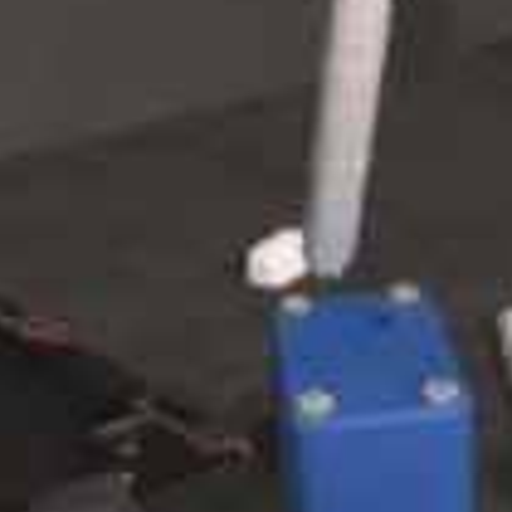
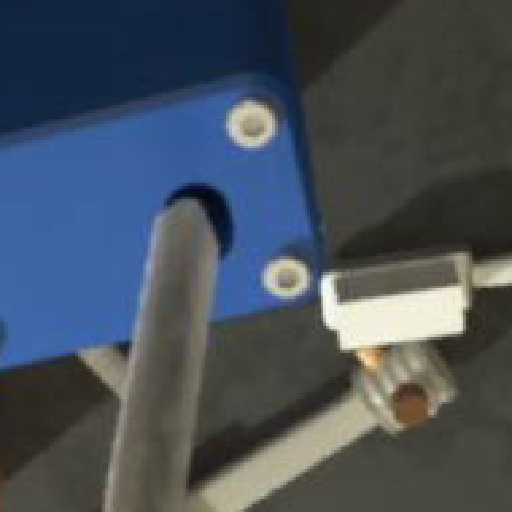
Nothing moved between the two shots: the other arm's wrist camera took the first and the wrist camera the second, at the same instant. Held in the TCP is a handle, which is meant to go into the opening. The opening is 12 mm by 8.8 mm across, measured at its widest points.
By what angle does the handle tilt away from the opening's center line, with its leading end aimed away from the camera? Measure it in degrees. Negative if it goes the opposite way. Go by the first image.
8
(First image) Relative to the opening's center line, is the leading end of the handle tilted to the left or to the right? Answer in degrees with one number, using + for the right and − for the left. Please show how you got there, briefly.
Leading end at (323, 270)
30 mm back along its center line: (344, 118)
If it were straight, that would be at (313, 109)
The difference has a component of 31.0 px to the right
At about 5.68 px/mm, that's 31.0 / 5.68 = 5.5 mm
Its back end leans asin(5.5 / 30) = 11° that way, so its leading end points to the left
Final answer: -11
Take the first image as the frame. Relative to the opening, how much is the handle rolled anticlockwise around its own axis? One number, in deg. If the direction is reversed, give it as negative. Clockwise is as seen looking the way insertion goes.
4
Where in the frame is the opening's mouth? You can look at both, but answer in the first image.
(361, 322)
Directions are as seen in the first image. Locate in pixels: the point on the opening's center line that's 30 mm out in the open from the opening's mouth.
(354, 168)
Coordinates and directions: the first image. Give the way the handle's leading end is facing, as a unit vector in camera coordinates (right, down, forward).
[-0.09, 0.72, 0.69]
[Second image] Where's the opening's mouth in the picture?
(199, 225)
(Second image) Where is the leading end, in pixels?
(190, 218)
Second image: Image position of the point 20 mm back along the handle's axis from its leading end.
(172, 329)
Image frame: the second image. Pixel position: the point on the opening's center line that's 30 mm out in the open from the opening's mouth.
(203, 345)
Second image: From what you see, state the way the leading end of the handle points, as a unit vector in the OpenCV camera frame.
[0.13, -0.79, 0.60]
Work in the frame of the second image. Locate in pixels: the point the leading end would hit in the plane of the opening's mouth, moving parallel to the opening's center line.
(189, 178)
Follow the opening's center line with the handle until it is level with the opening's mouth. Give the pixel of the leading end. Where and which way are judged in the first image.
(326, 325)
